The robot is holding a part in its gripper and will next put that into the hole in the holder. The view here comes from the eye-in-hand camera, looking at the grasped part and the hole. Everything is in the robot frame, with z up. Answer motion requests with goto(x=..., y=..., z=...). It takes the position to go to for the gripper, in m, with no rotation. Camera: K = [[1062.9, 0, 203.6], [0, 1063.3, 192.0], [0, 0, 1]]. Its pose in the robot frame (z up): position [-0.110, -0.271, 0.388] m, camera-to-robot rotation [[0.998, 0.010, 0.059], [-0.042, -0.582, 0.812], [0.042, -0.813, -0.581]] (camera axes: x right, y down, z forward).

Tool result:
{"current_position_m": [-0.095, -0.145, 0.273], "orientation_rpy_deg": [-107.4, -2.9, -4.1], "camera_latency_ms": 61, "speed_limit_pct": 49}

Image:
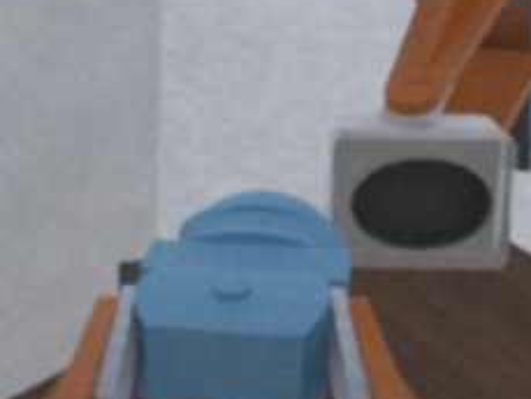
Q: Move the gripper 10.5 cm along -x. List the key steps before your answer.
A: Now at [-0.095, -0.145, 0.273]
Move by [-0.105, 0.000, 0.000]
x: -0.095 - 0.105 = -0.200
y: -0.145 + 0.000 = -0.145
z: 0.273 + 0.000 = 0.273
Final answer: goto(x=-0.200, y=-0.145, z=0.273)
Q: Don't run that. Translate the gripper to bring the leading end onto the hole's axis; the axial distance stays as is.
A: goto(x=-0.063, y=-0.147, z=0.277)
